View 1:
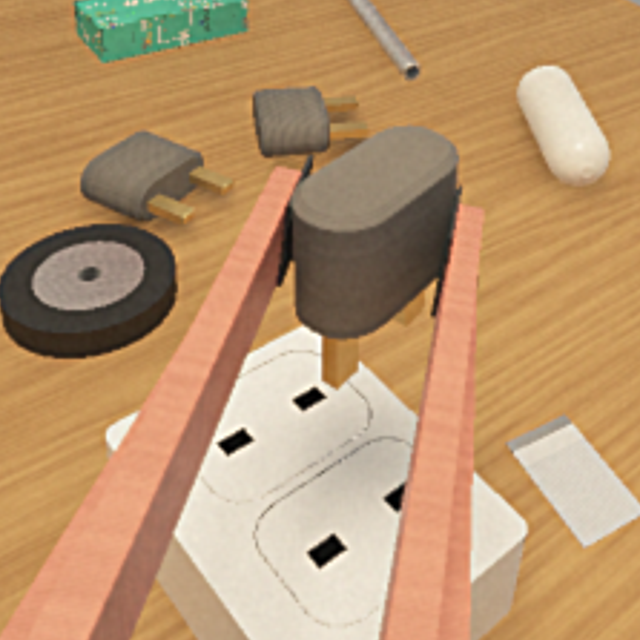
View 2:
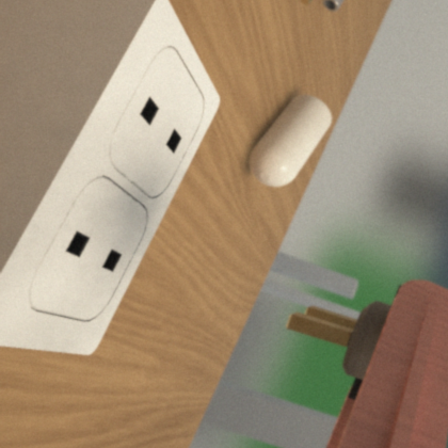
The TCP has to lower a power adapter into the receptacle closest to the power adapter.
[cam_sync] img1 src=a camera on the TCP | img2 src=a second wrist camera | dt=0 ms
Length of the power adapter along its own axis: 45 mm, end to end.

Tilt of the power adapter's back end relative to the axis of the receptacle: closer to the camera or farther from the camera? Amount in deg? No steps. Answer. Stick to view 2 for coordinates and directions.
closer, 1.4 degrees
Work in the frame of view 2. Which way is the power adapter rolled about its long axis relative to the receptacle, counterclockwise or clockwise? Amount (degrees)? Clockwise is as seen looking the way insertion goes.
counterclockwise, 12.5 degrees
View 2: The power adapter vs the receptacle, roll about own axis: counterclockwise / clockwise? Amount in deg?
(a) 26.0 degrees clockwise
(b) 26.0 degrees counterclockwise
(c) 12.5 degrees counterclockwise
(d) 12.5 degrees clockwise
c
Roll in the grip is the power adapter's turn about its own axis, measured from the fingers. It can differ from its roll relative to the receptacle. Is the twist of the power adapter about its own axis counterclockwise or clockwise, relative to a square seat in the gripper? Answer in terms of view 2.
clockwise
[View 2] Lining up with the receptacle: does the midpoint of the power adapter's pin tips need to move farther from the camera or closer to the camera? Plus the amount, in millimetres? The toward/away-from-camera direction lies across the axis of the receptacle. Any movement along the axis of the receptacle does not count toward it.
closer, 0.7 mm
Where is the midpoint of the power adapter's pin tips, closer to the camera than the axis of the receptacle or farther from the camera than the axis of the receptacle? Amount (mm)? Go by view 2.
farther, 0.7 mm
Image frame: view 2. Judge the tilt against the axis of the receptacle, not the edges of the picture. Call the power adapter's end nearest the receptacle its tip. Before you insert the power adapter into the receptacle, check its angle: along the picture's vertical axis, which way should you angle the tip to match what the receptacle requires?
Up
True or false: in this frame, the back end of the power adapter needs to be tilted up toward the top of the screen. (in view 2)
False
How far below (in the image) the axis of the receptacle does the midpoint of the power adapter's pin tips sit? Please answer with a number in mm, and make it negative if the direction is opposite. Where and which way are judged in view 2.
-1.8
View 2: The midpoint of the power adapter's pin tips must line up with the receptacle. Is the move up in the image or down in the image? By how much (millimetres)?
down, 1.8 mm
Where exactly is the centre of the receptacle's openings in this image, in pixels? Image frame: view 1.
[365, 522]
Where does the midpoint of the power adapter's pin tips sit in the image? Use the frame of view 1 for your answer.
[375, 346]
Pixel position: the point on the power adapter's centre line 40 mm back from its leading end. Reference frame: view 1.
[378, 190]
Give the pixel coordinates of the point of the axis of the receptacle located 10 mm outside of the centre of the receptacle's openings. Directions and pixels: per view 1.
[367, 494]
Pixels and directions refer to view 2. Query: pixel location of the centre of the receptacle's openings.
[96, 253]
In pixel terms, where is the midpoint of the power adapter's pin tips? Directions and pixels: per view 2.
[299, 315]
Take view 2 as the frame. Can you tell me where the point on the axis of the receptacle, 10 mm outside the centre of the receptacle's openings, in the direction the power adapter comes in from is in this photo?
[133, 265]
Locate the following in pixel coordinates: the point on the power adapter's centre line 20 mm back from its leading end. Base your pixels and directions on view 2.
[367, 336]
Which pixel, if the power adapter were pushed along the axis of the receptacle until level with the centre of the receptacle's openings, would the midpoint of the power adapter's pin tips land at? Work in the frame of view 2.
[100, 247]
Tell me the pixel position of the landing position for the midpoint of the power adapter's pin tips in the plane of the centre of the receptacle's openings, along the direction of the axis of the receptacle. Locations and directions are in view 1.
[362, 515]
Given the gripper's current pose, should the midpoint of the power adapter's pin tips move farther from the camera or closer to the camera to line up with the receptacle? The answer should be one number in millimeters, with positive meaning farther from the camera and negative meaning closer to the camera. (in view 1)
-1.8
